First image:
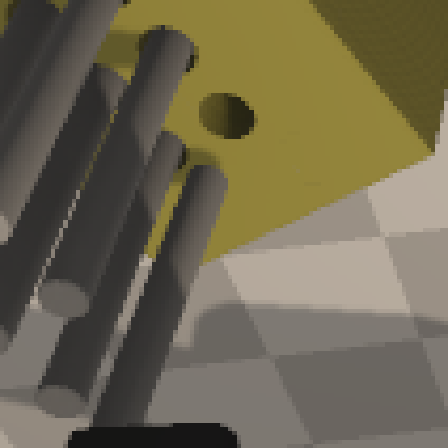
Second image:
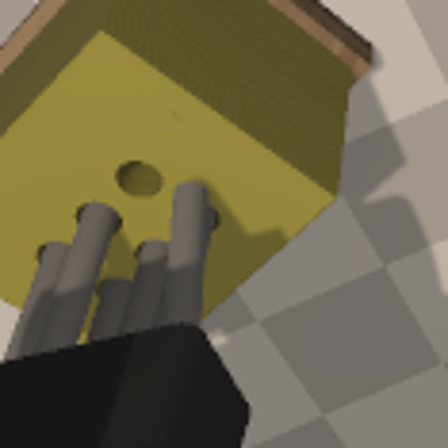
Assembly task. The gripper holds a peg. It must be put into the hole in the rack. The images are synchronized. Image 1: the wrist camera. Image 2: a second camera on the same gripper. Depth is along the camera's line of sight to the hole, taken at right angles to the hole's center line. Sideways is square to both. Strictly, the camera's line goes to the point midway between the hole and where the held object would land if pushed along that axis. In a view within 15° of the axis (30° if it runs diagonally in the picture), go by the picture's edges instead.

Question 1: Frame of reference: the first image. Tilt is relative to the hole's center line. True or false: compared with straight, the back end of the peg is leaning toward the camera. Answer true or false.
false
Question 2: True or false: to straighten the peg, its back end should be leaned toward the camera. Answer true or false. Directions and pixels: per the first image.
true
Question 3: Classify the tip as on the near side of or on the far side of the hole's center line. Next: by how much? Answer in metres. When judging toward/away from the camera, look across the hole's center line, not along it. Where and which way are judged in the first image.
0.007 m to the far side
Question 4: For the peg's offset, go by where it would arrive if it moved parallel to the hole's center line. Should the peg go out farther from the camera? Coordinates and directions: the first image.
No
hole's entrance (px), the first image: (226, 116)
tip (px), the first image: (208, 178)
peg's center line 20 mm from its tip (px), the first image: (155, 319)
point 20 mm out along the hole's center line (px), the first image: (181, 242)
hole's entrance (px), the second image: (139, 179)
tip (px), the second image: (191, 193)
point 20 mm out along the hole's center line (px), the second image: (109, 277)
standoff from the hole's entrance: 0.002 m
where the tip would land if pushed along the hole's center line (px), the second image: (193, 183)
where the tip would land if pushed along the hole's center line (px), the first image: (213, 165)
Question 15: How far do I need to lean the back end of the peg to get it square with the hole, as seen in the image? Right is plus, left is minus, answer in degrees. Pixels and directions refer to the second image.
-6°
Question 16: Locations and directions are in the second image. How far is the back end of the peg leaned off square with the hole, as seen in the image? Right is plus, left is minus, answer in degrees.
6°
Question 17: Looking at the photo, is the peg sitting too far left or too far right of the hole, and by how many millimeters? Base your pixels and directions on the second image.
Too far right, 6 mm
